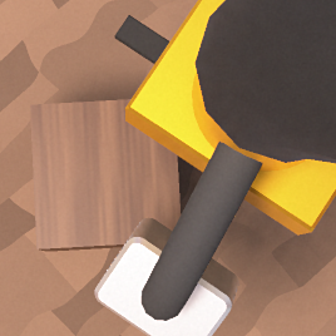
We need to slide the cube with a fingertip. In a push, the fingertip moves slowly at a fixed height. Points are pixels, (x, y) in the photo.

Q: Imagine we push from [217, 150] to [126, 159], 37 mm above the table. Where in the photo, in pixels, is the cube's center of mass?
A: [107, 178]

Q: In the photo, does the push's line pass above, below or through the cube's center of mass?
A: Above it

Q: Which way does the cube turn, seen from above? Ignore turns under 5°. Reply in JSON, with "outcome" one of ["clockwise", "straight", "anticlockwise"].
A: {"outcome": "anticlockwise"}
